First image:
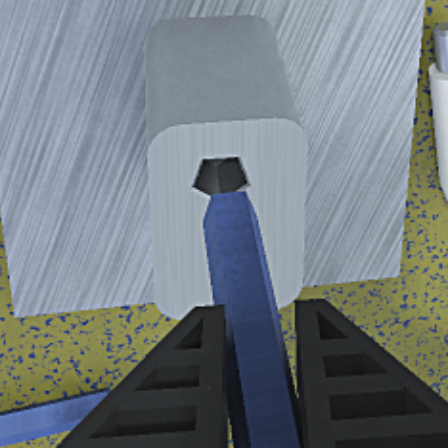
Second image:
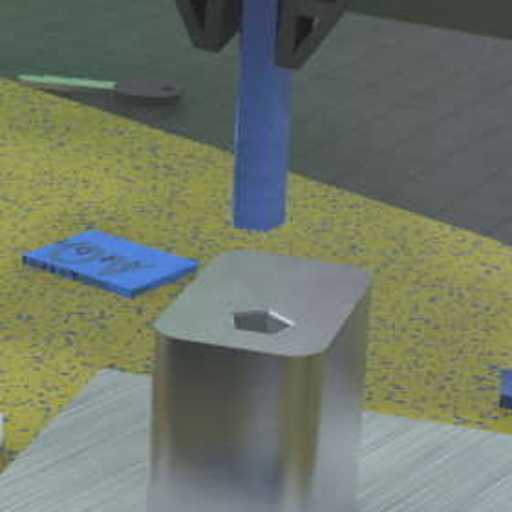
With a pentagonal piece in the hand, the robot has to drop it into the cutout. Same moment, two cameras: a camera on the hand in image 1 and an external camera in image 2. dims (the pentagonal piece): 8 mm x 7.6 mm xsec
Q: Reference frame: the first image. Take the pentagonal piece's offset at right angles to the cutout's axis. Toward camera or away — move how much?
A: 7.2 mm away from the camera.
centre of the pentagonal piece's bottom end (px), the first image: (229, 211)
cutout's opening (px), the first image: (220, 179)
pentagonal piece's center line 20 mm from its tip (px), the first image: (247, 309)
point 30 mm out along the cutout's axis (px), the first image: (239, 309)
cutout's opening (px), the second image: (260, 321)
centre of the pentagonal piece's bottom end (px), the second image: (255, 223)
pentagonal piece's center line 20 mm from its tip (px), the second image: (261, 89)
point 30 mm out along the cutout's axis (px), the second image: (272, 129)
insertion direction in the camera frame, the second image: [-0.07, 0.98, 0.18]
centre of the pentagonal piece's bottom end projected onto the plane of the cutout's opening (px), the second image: (248, 338)
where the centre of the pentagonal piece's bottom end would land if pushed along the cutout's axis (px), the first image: (219, 143)

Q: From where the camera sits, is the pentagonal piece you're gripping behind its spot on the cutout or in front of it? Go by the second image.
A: In front
